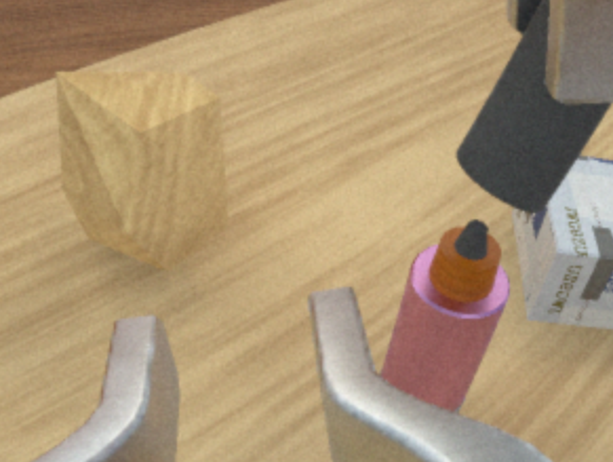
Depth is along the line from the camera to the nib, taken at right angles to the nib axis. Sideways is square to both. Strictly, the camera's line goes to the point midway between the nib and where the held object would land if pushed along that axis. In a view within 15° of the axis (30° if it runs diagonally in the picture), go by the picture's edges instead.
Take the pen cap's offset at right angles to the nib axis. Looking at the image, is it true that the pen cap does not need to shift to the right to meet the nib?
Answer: Yes

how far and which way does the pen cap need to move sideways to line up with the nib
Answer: 1 mm left

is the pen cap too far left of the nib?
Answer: no

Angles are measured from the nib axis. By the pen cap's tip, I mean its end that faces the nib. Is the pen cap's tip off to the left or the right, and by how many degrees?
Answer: The left, 15°

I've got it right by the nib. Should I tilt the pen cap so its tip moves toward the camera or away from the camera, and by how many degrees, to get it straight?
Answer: Tip away from the camera, 16°

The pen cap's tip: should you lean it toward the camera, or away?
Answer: away

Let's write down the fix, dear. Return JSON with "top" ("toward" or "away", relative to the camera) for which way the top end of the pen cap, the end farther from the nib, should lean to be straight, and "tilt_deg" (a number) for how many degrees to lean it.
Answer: {"top": "toward", "tilt_deg": 16}
